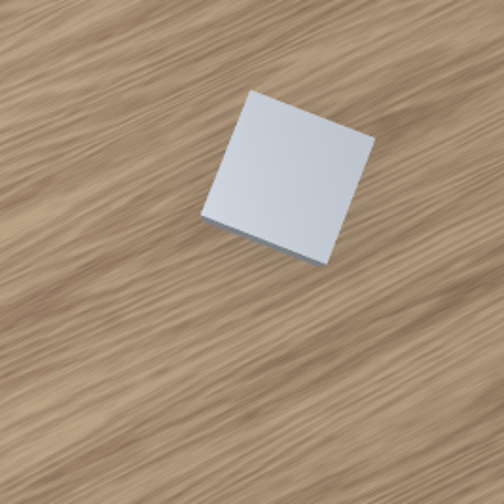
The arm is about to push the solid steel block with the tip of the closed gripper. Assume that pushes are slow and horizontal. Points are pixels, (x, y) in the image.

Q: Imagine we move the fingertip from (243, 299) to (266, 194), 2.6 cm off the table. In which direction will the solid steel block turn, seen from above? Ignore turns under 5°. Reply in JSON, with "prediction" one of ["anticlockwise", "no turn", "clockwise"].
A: {"prediction": "clockwise"}
